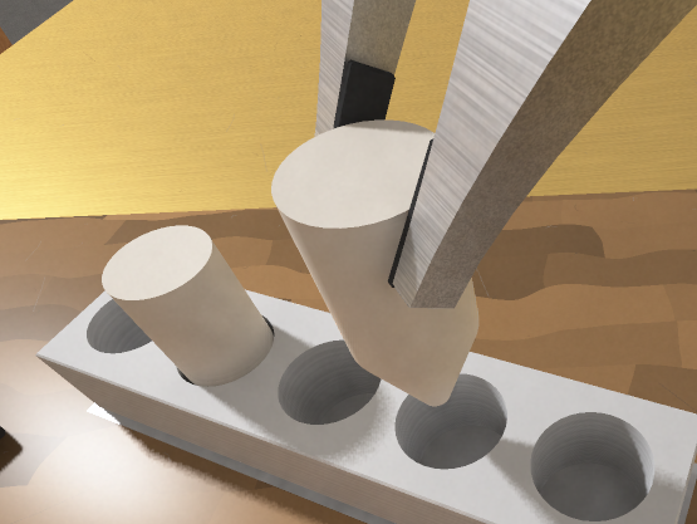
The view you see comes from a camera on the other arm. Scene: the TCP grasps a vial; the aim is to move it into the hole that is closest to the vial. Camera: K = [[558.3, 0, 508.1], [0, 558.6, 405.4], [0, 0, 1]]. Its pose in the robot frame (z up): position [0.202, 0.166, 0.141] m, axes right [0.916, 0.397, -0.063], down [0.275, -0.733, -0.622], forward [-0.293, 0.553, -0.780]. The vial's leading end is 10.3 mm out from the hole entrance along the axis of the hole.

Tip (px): [436, 394]
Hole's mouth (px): [450, 418]
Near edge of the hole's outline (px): [466, 465]
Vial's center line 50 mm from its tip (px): [368, 193]
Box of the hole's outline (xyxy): [395, 373, 507, 469]
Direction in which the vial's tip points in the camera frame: [0.09, 0.55, 0.83]
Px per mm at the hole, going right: 4.3
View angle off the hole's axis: 35°
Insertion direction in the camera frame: [0.09, 0.56, 0.82]
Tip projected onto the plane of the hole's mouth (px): [445, 420]
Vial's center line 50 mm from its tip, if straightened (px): [366, 191]
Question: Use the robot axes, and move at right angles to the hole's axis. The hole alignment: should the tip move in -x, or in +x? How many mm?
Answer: +x, 1 mm
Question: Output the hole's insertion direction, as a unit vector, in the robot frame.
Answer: [0.00, 0.08, -1.00]
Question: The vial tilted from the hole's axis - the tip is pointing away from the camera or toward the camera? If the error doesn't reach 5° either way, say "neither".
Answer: neither
